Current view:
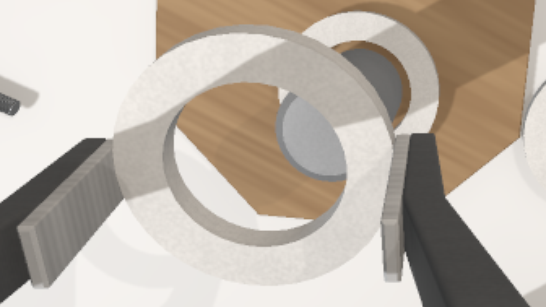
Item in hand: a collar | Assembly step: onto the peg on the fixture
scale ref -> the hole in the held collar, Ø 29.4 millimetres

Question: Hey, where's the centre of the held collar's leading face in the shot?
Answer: (262, 154)

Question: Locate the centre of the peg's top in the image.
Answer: (328, 131)

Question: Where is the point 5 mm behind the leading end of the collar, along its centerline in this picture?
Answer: (255, 167)

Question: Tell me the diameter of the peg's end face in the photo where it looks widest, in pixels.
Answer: 92

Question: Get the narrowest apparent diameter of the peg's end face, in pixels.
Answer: 87

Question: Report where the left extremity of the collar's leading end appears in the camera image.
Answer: (127, 155)

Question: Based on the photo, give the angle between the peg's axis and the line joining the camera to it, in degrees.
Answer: 16

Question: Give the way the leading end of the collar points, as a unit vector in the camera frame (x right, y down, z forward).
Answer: [-0.02, -0.39, 0.92]

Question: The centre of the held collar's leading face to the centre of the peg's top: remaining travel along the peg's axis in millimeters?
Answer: 40 mm

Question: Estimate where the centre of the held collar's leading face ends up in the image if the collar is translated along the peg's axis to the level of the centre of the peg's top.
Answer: (309, 108)

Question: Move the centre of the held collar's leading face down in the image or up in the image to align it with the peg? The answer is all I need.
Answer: down

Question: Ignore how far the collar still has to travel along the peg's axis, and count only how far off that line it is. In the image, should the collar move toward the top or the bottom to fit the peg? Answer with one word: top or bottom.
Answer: bottom

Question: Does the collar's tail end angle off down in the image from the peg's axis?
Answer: yes

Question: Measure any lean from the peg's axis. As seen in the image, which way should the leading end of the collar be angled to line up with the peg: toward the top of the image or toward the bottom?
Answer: bottom
